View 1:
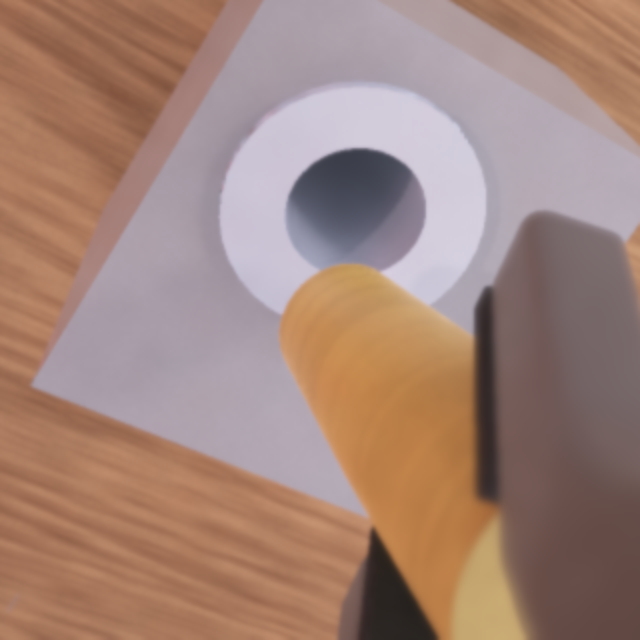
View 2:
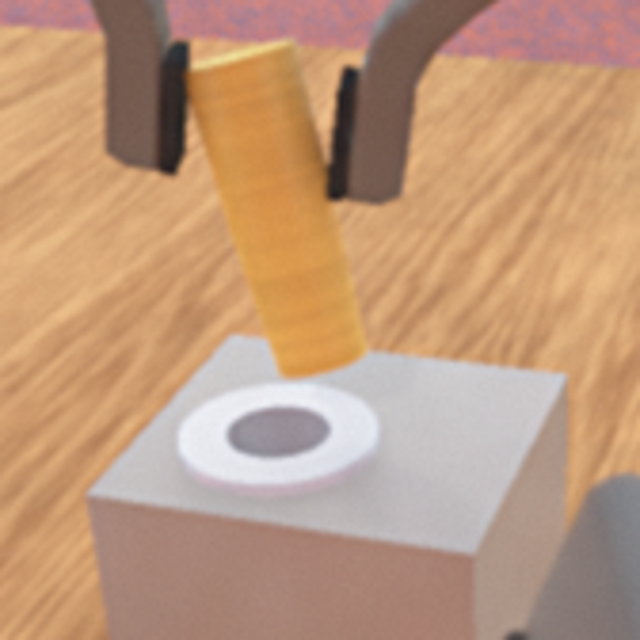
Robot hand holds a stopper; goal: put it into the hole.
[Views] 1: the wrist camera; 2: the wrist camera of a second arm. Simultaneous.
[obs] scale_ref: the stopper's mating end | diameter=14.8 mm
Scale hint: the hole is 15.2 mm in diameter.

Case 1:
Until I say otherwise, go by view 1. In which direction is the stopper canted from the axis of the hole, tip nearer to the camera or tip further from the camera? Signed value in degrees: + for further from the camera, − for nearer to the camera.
7
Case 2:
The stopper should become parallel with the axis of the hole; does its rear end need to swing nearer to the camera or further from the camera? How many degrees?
Further, 7°
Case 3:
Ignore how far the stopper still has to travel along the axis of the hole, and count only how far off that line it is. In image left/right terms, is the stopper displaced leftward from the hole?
Yes
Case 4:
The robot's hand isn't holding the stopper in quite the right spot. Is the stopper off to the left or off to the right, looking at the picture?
It's off to the left.
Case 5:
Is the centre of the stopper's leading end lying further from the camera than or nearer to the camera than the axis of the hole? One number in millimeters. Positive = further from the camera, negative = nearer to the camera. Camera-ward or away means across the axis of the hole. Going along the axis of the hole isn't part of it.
6.4
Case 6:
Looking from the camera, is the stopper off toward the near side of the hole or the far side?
Far side
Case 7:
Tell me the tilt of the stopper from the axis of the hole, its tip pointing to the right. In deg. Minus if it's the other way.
-15
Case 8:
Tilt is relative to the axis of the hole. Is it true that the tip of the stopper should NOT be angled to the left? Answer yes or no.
yes
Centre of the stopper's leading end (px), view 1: (342, 326)
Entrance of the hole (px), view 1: (356, 214)
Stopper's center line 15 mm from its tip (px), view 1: (398, 389)
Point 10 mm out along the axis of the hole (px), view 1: (365, 256)
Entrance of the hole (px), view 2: (278, 431)
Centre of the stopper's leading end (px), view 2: (323, 362)
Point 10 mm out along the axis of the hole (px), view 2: (272, 369)
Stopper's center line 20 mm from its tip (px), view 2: (284, 223)
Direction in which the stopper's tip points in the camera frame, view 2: [0.25, 0.91, 0.32]
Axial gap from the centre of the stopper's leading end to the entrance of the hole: 11.2 mm
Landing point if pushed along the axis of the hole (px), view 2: (328, 432)
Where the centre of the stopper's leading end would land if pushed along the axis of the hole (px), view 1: (335, 272)
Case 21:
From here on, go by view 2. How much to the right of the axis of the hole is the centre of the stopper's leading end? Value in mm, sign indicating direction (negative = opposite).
7.1
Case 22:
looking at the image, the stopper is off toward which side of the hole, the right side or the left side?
the right side
